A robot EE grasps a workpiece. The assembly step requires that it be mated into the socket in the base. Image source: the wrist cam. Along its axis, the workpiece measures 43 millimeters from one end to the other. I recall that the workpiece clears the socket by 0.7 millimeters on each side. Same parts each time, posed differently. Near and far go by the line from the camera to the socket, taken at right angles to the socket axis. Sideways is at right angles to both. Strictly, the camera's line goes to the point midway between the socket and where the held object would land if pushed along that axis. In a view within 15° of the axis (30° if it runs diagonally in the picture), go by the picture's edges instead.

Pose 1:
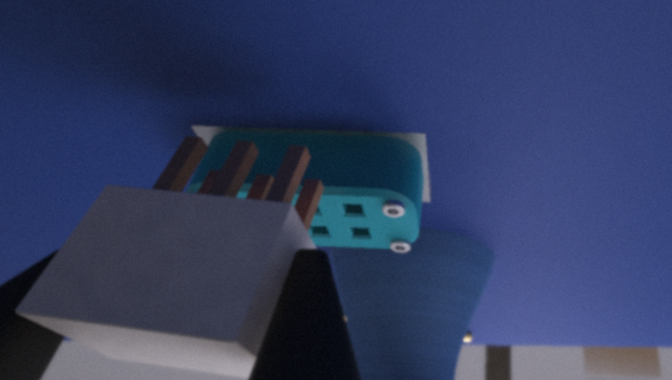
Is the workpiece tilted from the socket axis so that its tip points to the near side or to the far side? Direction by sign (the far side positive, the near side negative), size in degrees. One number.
-2
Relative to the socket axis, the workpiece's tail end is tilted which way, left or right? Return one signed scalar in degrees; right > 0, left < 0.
-5
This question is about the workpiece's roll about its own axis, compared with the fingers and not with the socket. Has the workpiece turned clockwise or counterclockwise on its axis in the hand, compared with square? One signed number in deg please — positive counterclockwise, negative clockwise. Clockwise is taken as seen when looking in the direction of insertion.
2
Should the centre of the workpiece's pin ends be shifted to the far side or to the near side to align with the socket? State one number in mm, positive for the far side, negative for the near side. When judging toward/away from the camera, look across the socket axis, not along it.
22
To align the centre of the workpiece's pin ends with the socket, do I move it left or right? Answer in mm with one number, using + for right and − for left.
17
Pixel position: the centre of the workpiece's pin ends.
[258, 163]

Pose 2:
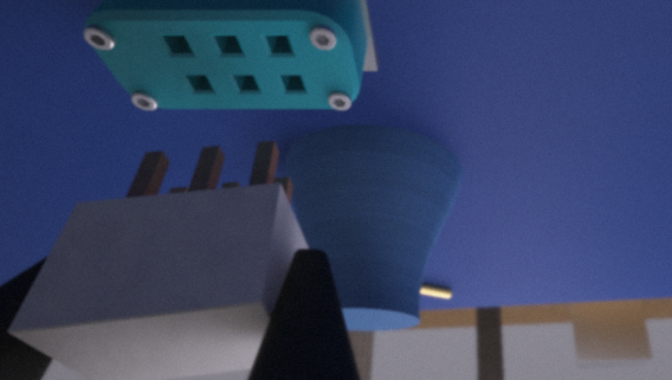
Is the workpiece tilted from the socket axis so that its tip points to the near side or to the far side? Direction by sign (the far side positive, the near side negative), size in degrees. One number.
8
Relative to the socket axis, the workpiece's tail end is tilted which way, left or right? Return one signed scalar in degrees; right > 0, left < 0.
3
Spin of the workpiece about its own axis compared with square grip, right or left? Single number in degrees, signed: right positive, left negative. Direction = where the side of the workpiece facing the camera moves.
0
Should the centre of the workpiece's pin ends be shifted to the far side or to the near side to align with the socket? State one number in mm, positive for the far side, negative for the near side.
-9
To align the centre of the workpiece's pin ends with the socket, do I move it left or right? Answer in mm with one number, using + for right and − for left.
-6
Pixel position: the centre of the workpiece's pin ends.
[223, 170]

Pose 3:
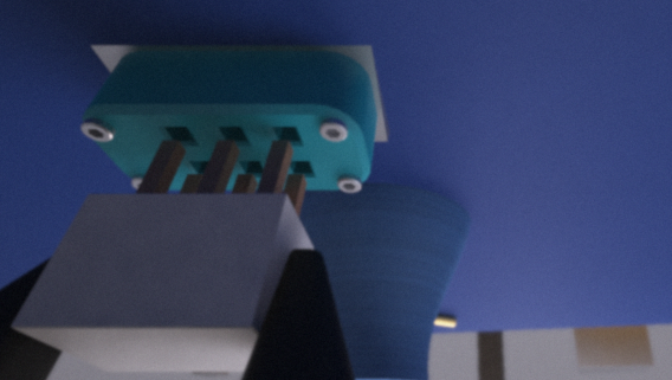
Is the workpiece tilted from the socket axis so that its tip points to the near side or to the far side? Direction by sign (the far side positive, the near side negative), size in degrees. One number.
0
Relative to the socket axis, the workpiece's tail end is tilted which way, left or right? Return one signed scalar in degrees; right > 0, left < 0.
0
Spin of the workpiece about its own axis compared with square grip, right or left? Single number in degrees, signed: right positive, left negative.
0
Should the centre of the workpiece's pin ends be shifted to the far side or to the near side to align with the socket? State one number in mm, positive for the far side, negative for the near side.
0
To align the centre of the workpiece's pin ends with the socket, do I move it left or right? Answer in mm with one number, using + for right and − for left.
0
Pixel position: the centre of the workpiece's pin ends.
[238, 163]

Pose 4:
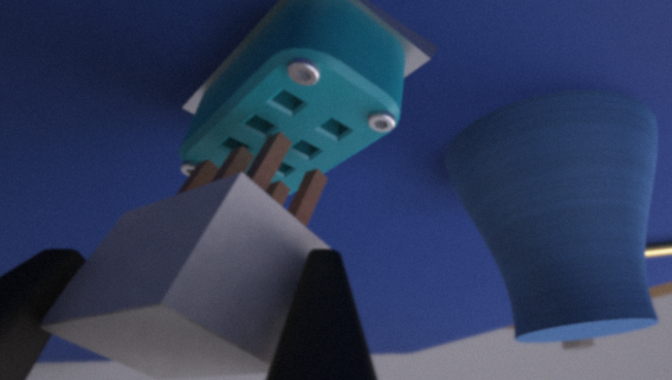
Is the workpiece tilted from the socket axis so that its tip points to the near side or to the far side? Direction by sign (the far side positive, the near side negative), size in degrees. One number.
5
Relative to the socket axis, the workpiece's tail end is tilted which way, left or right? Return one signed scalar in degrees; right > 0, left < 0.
-10
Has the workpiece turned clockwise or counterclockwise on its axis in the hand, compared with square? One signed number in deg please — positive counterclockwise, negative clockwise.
29
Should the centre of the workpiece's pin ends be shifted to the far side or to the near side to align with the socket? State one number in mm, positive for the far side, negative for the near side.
-5
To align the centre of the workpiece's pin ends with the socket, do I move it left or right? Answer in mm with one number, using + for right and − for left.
2
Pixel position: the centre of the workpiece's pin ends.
[262, 170]

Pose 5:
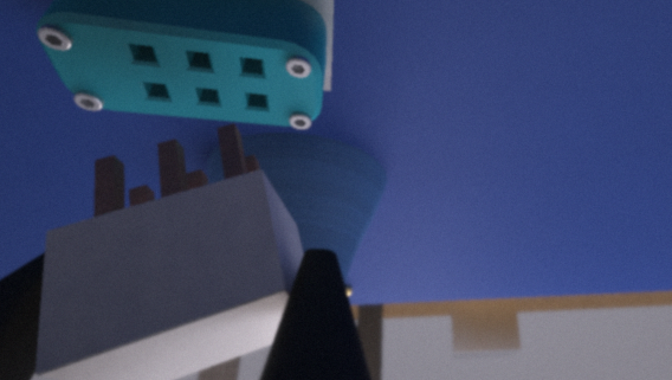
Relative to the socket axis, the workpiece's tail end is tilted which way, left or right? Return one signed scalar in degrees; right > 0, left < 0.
16
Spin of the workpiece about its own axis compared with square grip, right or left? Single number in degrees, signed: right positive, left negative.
1
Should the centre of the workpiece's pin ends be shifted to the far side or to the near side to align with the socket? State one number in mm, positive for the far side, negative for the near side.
-1
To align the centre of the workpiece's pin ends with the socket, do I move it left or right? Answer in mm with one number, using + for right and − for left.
-2
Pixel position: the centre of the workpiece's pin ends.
[184, 161]

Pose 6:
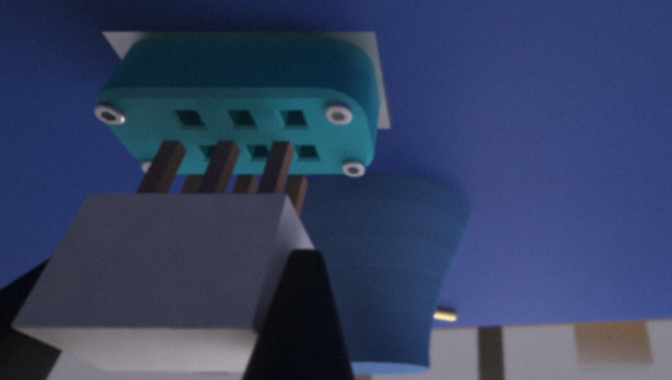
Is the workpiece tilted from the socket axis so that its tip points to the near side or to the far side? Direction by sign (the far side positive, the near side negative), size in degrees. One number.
0
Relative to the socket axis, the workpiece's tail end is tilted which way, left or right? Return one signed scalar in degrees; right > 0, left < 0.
0
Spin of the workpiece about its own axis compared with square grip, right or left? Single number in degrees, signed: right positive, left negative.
0
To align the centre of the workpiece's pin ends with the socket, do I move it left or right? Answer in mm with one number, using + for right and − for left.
0
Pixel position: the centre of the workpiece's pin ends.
[239, 163]

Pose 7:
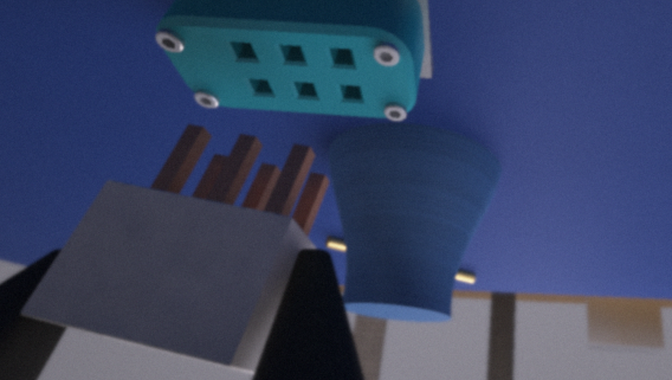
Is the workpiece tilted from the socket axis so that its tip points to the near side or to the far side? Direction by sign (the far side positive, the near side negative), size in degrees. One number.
-8
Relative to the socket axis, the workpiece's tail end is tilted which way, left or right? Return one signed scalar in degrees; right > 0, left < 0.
-4
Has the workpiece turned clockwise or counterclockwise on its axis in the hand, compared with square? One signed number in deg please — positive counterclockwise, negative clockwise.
1
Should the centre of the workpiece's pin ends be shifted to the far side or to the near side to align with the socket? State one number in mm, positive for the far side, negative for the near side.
-3
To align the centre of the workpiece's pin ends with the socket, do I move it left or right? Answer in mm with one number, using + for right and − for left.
1
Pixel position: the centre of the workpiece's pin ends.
[262, 154]

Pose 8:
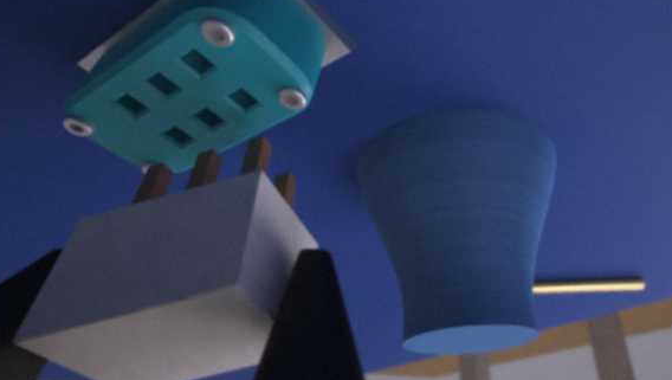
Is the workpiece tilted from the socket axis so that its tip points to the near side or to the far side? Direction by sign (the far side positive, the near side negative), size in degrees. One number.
10
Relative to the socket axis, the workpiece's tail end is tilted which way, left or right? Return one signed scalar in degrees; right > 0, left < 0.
3
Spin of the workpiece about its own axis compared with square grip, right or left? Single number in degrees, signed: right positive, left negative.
-13
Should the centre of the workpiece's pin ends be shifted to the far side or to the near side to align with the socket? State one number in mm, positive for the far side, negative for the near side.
-5
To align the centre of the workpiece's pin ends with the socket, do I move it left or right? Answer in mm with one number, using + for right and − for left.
-14
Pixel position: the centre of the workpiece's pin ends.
[225, 174]
